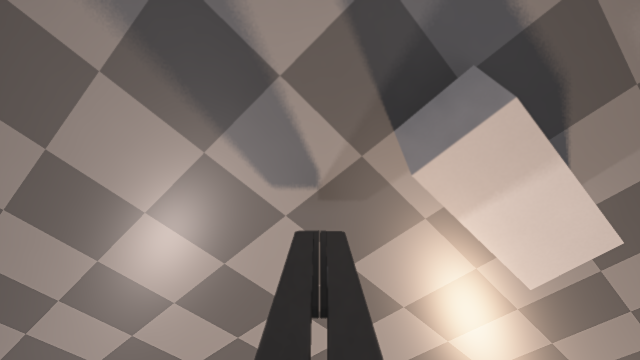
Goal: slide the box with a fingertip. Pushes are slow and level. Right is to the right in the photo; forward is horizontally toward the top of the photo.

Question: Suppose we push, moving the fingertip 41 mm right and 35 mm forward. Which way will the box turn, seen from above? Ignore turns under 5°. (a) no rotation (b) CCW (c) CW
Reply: c
